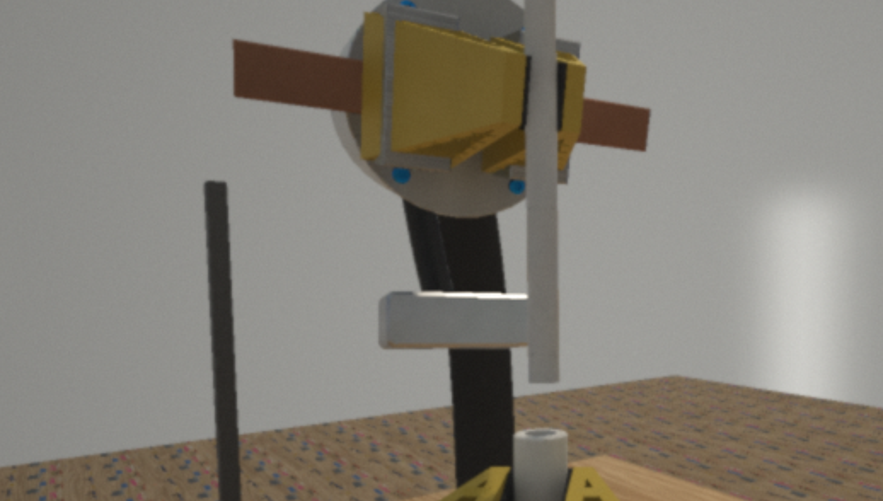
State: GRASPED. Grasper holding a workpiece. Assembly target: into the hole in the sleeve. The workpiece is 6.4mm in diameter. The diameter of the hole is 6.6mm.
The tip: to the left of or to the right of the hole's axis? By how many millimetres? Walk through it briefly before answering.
Tip at [544, 382], hole at [540, 433]
Gap along the axis ≈ 10.8 mm
Pushed straight in, it lands at [544, 434]
Its miss has a component of 3.4 px right
Scale that way ≈ 4.86 px/mm
Offset = 3.4 / 4.86 = 0.7 mm
=> right, 0.7 mm
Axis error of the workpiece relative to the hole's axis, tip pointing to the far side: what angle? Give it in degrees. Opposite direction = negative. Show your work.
If it were straight, the workpiece would be seen about 84° from end-on
It's seen about 85° from end-on
Its tail end leans 85 - 84 = 1° to the far side, so its tip points to the near side
=> -1
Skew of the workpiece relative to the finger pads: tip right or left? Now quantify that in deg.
right, 1°
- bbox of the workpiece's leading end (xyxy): [528, 380, 559, 383]
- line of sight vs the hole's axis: 80°
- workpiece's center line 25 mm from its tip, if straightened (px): [543, 260]
